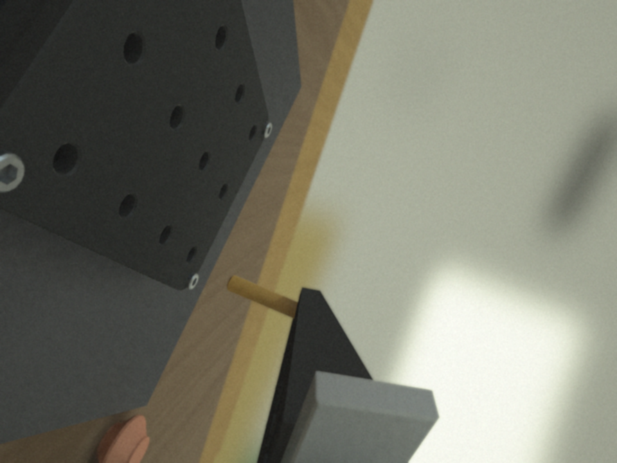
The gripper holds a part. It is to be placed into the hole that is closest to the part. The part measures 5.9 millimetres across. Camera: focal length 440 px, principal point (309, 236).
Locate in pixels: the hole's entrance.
(191, 254)

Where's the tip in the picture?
(229, 282)

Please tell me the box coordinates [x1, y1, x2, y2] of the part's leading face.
[226, 276, 232, 287]

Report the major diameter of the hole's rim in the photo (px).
17 px

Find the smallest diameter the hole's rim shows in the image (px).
6 px

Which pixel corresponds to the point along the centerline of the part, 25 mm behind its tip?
(293, 309)

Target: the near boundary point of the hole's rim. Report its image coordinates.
(188, 253)

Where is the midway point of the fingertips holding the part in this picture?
(306, 303)

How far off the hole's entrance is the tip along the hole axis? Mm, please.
18.6 mm

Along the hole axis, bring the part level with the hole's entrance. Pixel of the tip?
(184, 262)

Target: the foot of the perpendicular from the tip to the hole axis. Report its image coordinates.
(236, 273)

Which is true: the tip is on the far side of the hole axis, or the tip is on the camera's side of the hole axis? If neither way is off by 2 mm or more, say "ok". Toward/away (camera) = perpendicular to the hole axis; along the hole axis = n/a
camera's side

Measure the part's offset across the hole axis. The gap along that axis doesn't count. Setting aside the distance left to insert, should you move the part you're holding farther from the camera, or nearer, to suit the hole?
Farther
